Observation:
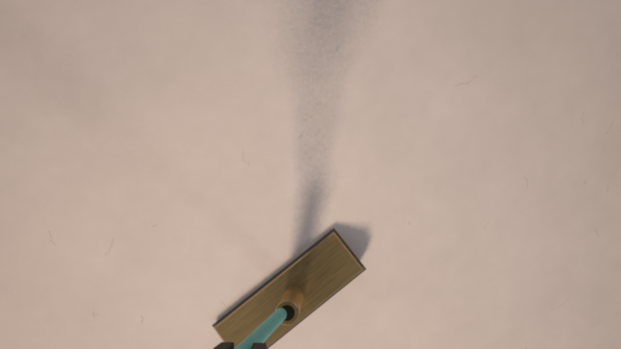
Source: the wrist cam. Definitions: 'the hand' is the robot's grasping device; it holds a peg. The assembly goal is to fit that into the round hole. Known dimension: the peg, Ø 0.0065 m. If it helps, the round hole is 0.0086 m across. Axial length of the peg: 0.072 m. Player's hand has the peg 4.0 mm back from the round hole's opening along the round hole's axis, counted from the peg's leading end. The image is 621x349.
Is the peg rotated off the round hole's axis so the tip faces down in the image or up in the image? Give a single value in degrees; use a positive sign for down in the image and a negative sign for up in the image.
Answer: 0

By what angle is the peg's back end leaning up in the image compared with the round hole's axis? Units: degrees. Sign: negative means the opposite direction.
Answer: 0

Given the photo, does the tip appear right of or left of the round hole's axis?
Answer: left

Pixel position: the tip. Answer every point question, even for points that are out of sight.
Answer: (281, 313)

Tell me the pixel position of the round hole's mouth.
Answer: (287, 312)

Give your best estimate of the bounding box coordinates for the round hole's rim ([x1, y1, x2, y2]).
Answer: [279, 304, 294, 321]

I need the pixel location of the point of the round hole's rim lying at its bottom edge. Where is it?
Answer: (287, 321)

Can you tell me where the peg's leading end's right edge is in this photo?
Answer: (285, 314)

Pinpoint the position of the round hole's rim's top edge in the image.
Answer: (287, 304)

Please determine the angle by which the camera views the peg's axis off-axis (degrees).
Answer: 19

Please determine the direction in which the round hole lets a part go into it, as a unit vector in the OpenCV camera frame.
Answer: [0.04, 0.12, 0.99]

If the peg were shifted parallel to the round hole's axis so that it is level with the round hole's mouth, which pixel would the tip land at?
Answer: (281, 312)
